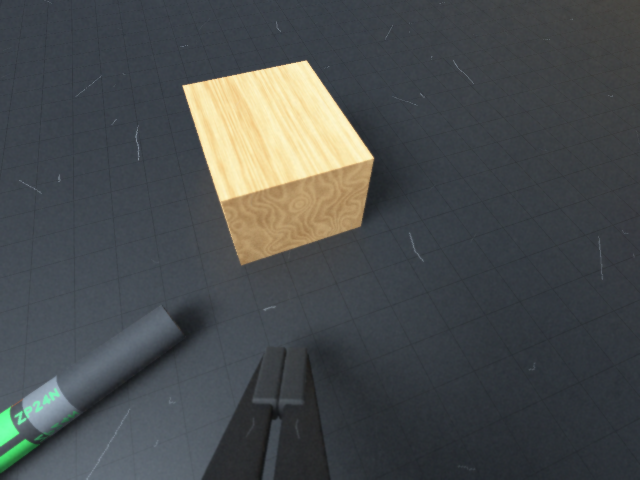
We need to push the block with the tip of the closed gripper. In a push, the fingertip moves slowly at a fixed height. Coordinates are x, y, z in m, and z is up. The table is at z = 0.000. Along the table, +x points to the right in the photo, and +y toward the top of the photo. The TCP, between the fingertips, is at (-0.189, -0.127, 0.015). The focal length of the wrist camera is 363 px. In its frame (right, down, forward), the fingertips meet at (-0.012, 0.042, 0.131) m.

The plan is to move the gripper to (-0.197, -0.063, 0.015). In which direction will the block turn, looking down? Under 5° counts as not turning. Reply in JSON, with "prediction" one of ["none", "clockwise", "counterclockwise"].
{"prediction": "none"}

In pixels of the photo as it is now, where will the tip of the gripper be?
(277, 214)

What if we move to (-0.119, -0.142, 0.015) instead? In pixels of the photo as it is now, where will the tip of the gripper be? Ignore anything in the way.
(489, 401)
